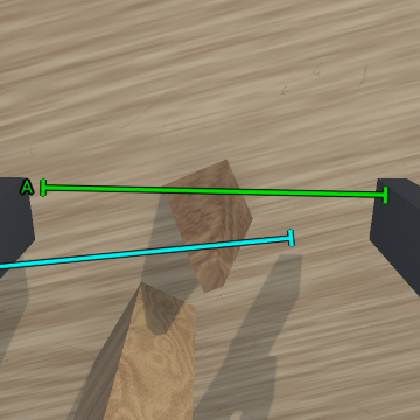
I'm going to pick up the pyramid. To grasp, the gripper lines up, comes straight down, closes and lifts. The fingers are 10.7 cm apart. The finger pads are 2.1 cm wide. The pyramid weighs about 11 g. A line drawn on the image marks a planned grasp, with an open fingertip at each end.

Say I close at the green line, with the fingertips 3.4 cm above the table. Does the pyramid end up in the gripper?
No.
